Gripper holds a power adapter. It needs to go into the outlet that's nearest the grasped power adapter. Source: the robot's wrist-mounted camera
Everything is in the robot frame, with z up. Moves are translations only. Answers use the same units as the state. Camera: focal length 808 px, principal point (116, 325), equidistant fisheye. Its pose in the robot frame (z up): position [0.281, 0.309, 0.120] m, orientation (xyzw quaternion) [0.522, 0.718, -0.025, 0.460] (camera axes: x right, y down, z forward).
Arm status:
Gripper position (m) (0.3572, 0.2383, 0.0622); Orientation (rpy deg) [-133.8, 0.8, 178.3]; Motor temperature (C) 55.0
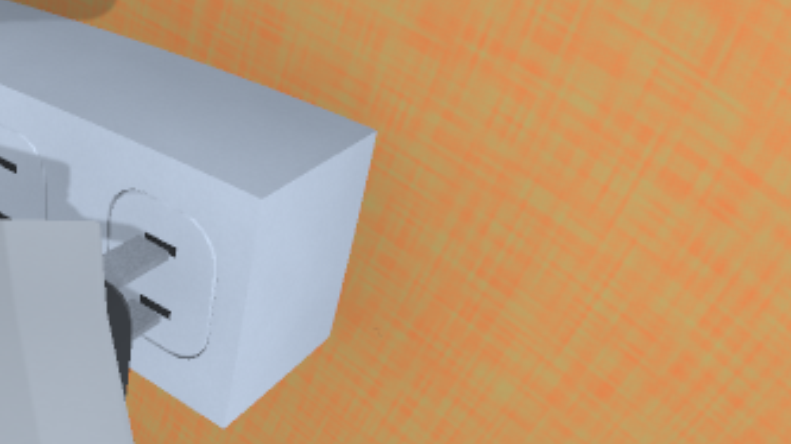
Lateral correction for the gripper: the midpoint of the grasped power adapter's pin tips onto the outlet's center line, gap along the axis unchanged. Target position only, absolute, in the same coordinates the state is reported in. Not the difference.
(0.3585, 0.2375, 0.0622)

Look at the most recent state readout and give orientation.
[-133.8, 0.8, 178.3]

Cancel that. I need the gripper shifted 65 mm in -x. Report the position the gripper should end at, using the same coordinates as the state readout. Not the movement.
(0.2922, 0.2383, 0.0622)
